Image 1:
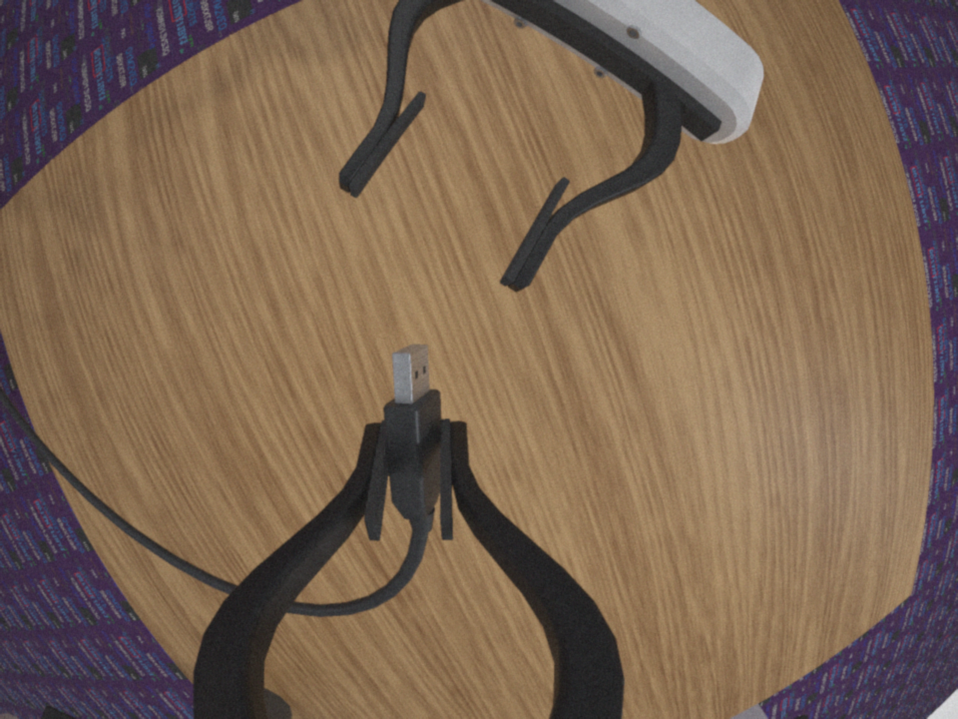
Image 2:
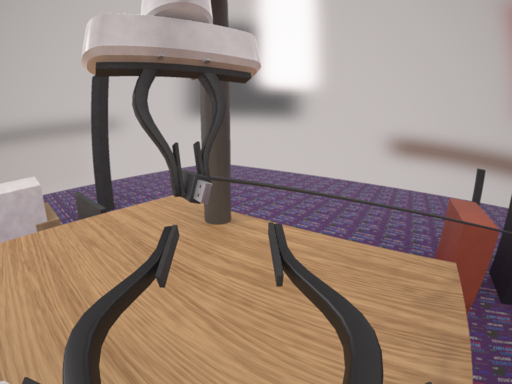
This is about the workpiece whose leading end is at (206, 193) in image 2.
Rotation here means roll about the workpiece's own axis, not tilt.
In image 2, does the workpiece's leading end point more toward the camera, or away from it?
Toward
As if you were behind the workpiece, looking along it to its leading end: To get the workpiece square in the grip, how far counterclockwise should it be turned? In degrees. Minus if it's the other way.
-17
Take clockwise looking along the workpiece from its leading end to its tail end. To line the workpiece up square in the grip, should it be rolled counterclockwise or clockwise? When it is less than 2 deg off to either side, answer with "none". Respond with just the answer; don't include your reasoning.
Counterclockwise
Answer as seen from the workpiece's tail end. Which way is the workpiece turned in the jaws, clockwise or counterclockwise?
Counterclockwise
